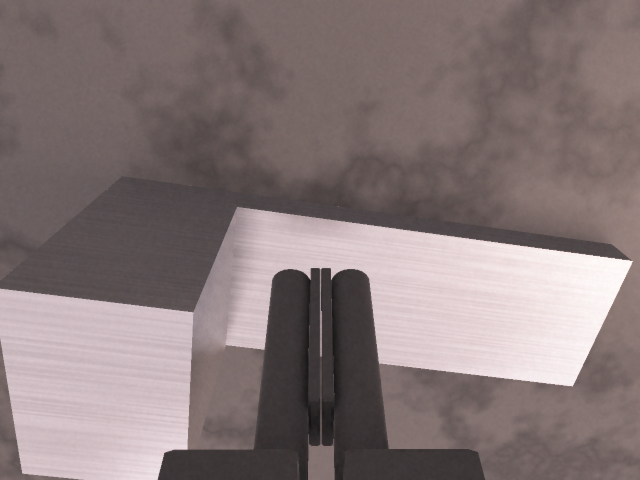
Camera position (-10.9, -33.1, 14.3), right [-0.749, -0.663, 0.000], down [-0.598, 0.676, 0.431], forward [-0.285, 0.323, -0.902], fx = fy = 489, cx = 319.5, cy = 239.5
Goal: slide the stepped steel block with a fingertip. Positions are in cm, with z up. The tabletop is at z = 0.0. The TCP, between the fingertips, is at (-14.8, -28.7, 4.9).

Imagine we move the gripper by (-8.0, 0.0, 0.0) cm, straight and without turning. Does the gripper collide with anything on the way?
No

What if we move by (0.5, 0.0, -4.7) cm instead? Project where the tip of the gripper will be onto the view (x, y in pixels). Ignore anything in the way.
(307, 202)

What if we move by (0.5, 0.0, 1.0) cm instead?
(304, 304)

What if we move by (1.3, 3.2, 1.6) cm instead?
(174, 395)

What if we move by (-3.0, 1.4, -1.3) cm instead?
(366, 360)

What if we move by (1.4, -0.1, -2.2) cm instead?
(283, 212)

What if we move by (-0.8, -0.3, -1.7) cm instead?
(351, 269)

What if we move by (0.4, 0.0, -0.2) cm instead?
(307, 276)
